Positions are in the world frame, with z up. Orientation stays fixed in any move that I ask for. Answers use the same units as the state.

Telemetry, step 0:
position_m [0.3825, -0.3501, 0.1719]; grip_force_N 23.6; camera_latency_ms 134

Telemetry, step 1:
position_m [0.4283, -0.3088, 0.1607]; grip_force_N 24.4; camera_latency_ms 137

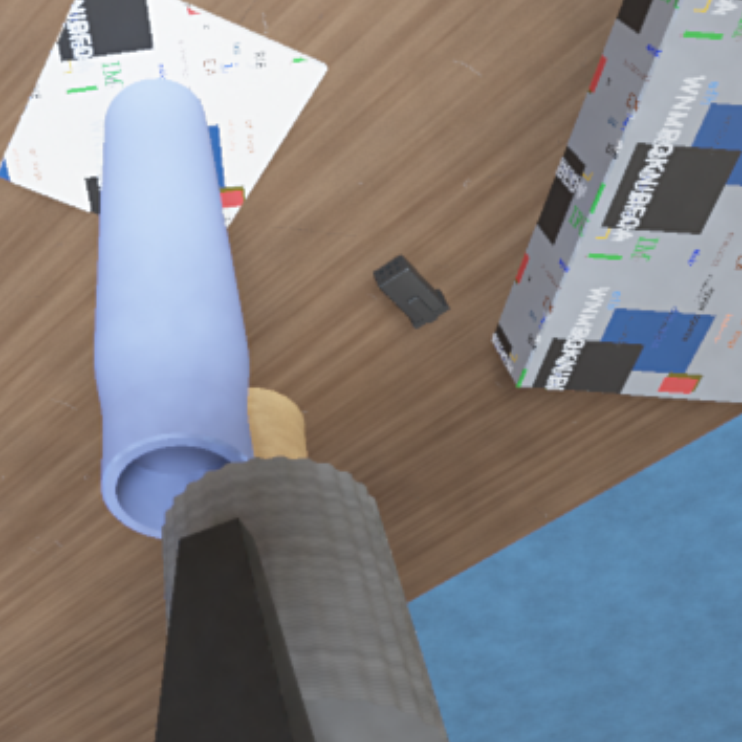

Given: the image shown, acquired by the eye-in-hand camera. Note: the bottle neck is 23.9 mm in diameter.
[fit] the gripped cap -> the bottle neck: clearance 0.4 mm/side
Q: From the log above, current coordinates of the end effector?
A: [0.4283, -0.3088, 0.1607]

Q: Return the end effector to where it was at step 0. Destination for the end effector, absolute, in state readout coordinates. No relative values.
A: [0.3825, -0.3501, 0.1719]

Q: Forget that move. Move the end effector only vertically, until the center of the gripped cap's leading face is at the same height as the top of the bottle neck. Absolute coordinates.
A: [0.4283, -0.3088, 0.1512]

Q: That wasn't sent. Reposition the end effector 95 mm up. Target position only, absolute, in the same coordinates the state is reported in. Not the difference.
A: [0.4283, -0.3088, 0.2557]
